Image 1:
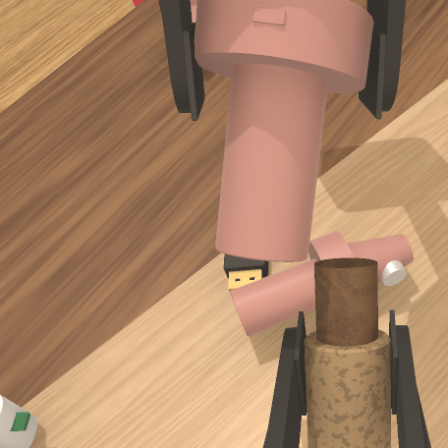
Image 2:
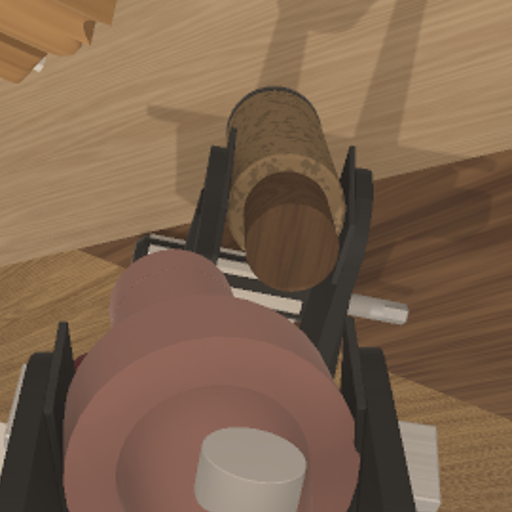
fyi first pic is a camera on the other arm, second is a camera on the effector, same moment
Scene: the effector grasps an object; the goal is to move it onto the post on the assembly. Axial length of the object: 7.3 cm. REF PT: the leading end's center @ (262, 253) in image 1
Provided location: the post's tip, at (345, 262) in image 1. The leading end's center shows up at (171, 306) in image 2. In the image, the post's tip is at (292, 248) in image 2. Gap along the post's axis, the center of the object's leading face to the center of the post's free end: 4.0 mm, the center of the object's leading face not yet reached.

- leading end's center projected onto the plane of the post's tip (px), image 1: (263, 272)
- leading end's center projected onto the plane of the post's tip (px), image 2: (172, 296)
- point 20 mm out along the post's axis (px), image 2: (300, 299)
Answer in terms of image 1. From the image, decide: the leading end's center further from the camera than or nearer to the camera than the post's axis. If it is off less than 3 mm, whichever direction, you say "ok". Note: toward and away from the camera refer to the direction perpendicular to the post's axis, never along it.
nearer
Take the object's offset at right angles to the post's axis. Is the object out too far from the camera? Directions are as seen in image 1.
No
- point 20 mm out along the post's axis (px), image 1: (344, 173)
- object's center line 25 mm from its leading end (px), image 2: (190, 381)
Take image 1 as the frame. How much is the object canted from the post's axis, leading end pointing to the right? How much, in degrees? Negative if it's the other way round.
-9
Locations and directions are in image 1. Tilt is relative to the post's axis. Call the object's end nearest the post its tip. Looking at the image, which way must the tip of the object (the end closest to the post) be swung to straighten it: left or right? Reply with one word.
right
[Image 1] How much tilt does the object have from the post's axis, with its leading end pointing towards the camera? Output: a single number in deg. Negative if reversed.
1
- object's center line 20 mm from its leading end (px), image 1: (272, 156)
